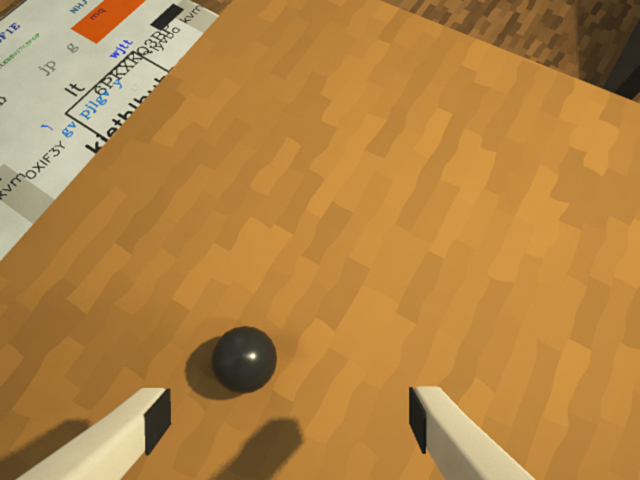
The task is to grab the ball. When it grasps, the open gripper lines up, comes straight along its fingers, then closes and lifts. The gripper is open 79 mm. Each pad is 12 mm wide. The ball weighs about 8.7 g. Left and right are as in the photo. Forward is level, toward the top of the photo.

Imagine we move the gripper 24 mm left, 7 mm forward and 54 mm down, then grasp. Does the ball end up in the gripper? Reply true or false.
false

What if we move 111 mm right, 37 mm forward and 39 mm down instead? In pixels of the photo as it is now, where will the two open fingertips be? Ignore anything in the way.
(457, 319) and (633, 318)

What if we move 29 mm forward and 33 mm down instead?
(204, 335) and (388, 334)
